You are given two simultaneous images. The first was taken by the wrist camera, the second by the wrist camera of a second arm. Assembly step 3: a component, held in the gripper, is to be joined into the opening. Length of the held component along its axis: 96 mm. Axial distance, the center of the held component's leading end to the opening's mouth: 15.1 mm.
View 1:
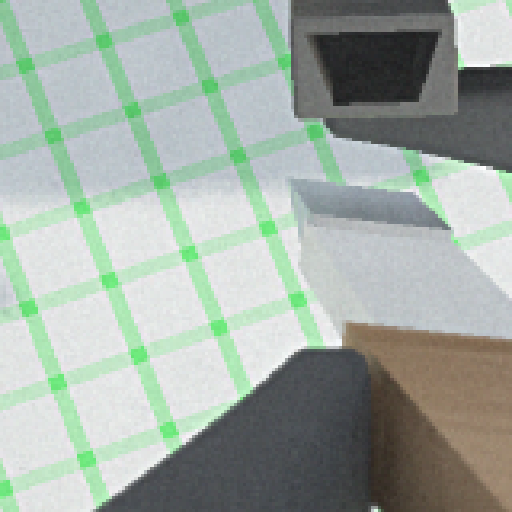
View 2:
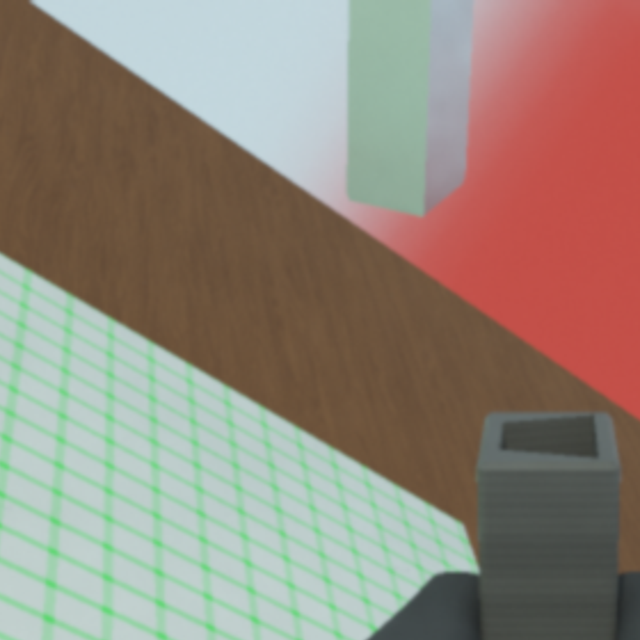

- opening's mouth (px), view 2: (548, 435)
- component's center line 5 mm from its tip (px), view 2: (406, 114)
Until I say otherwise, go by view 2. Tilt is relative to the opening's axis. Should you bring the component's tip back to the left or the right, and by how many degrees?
The right, 4°
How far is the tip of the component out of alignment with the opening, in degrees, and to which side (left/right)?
4 degrees, left
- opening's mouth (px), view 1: (374, 68)
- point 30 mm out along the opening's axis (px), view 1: (388, 145)
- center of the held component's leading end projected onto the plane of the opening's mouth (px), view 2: (412, 424)
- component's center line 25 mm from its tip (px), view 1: (394, 278)
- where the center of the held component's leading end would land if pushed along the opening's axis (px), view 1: (342, 173)
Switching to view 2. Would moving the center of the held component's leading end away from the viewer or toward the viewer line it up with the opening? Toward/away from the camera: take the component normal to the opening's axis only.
toward
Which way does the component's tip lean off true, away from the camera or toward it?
Away
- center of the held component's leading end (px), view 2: (403, 194)
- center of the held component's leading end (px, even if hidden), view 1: (345, 217)
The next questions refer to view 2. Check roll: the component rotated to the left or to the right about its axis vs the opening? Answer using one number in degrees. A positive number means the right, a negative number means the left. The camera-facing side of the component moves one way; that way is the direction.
-10
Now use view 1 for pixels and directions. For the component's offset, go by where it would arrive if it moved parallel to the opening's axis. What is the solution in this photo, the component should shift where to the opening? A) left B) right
B
